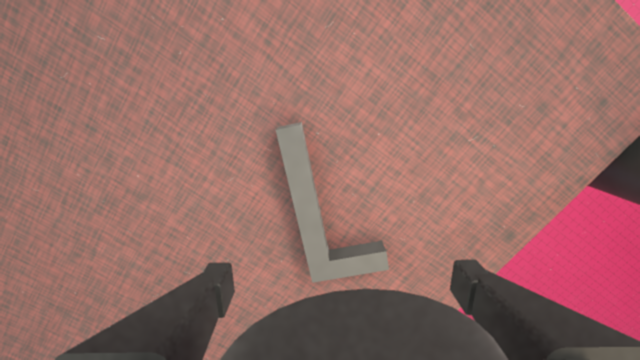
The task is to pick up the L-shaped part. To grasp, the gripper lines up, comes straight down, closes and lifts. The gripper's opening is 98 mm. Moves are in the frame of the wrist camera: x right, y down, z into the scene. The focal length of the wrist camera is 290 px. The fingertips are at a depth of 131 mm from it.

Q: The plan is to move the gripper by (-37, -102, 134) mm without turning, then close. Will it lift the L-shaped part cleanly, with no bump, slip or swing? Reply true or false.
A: false

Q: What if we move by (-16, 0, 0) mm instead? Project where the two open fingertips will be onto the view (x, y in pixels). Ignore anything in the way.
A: (198, 277) and (416, 275)

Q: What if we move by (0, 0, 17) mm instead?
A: (243, 266) and (435, 264)

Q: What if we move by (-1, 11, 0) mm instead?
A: (230, 303) and (448, 300)

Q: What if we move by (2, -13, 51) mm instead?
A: (260, 229) and (416, 227)

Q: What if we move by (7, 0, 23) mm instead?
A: (259, 263) and (444, 261)

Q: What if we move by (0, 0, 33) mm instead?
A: (251, 257) and (424, 256)

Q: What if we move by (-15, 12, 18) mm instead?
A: (215, 289) and (406, 286)
